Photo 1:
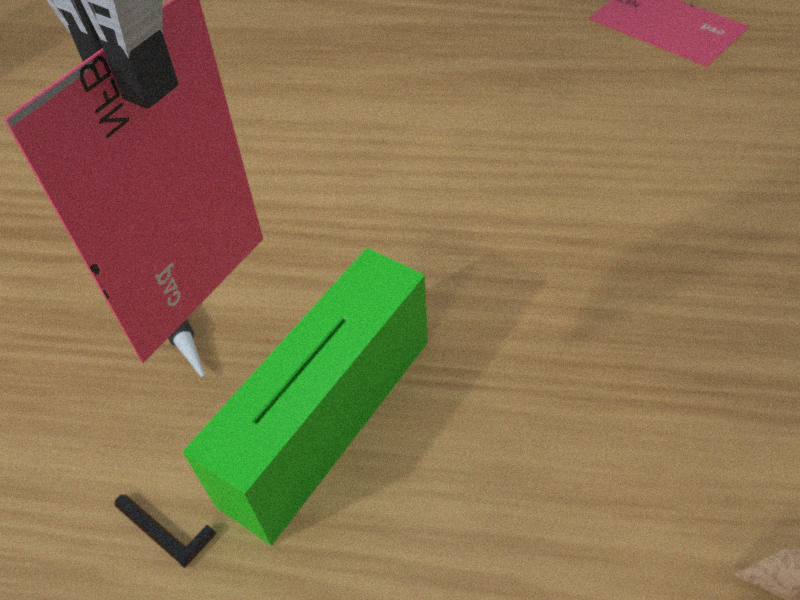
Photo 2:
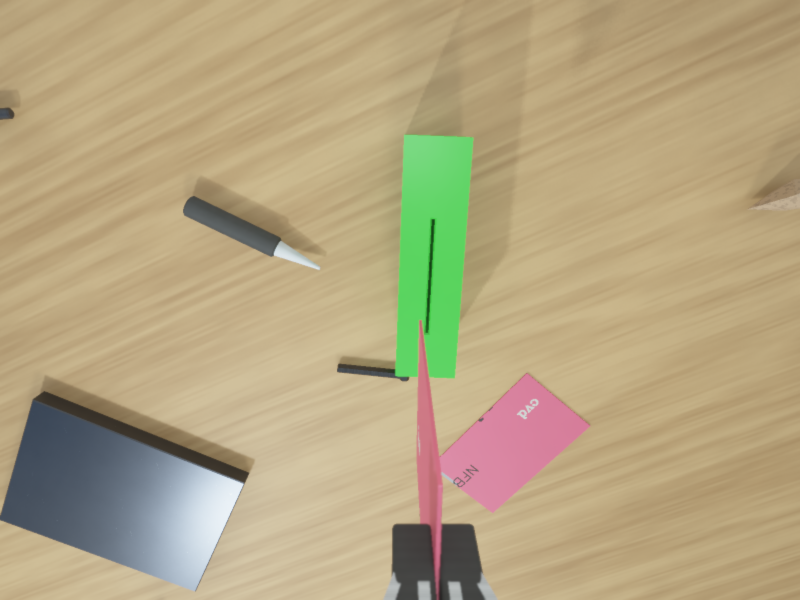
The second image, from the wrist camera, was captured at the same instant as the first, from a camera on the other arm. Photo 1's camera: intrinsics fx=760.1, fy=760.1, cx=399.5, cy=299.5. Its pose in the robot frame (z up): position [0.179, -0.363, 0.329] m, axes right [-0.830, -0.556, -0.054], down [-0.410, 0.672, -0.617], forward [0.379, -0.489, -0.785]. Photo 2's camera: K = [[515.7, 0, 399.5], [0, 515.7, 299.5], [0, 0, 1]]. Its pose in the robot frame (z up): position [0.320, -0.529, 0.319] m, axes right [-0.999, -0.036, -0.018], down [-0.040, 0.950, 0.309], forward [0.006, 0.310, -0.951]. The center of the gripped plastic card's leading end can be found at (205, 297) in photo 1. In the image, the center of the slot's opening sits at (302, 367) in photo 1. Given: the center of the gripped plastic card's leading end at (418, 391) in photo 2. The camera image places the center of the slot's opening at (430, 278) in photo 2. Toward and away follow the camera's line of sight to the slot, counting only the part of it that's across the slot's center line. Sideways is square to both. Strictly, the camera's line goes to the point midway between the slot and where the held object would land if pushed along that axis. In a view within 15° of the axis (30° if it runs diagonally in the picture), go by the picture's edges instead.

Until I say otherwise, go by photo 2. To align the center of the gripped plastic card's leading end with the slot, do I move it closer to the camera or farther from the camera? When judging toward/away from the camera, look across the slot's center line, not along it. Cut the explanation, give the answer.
Closer
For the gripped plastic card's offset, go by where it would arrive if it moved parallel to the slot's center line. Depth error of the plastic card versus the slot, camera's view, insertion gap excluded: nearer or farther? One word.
farther
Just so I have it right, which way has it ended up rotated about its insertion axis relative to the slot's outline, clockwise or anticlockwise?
Anticlockwise
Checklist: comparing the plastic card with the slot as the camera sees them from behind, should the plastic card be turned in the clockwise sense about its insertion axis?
Yes
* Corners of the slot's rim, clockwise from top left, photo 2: (431, 220), (435, 221), (428, 332), (425, 332)
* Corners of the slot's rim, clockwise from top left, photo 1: (342, 318), (345, 320), (258, 421), (255, 419)
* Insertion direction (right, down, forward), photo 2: [0.02, -0.31, 0.95]
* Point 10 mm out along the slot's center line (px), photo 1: (297, 352)
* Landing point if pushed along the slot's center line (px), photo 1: (251, 407)
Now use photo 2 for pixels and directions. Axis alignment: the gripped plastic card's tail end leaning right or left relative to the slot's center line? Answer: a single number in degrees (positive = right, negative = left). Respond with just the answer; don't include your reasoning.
1
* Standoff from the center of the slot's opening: 65 mm
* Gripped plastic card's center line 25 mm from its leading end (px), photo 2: (422, 430)
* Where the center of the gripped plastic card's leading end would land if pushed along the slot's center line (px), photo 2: (416, 325)
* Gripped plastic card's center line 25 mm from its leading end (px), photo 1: (184, 241)
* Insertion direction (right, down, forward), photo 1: [0.05, 0.62, 0.79]
